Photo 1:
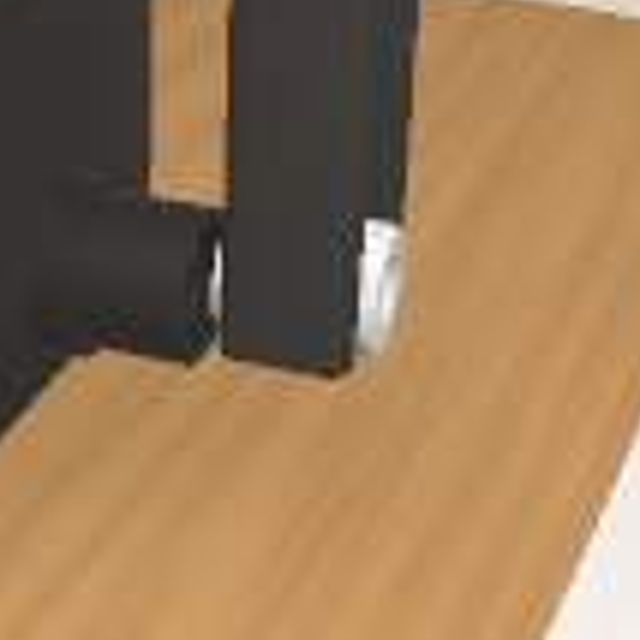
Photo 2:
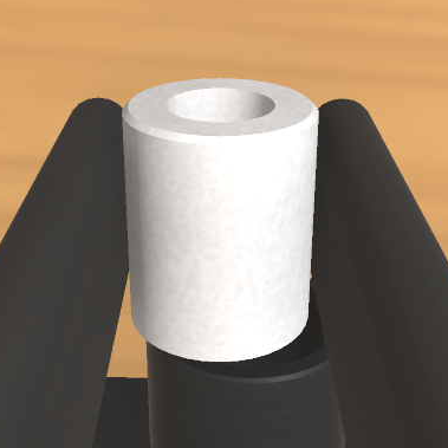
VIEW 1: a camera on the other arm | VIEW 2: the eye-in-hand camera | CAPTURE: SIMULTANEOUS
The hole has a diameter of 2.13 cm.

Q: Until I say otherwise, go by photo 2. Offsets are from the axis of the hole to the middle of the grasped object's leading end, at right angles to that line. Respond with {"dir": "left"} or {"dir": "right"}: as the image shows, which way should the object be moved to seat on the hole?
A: {"dir": "right"}

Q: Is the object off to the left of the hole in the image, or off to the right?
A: It's off to the left.

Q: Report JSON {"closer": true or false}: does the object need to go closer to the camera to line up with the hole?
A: {"closer": false}
